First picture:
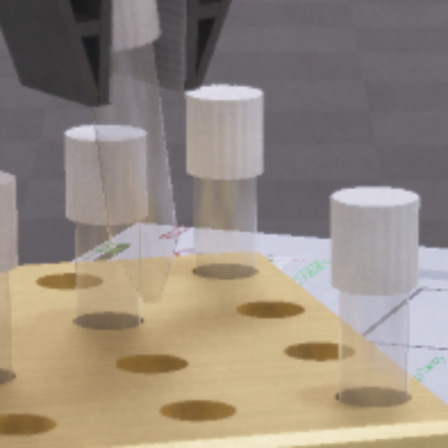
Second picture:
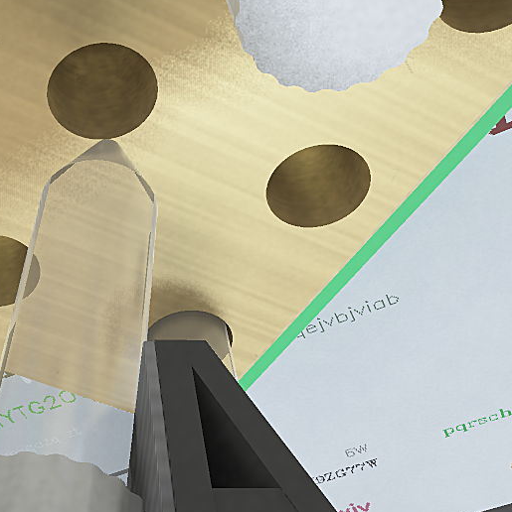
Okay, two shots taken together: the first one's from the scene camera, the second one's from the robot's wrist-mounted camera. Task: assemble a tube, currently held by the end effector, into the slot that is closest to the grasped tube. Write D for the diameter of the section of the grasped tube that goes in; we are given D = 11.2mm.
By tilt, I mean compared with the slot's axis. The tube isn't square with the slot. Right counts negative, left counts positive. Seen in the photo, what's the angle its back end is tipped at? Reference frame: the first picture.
7°
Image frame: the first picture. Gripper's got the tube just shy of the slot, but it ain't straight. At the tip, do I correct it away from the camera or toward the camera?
Toward
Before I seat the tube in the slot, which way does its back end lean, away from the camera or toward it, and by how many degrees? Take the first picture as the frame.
Toward the camera, by 6 degrees.
